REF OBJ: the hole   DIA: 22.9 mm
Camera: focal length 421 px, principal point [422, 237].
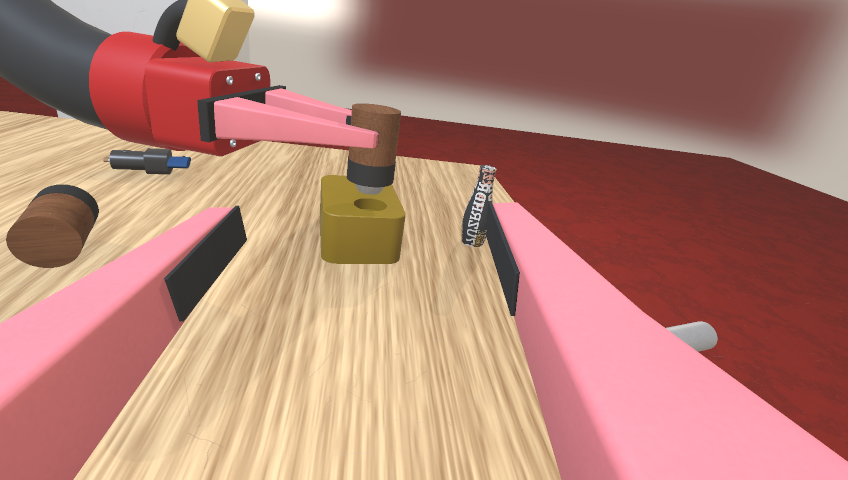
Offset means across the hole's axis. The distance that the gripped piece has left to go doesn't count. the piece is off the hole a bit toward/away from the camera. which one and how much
away, 6.1 mm
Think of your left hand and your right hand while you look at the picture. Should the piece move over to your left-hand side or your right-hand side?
It should move over to the right-hand side.
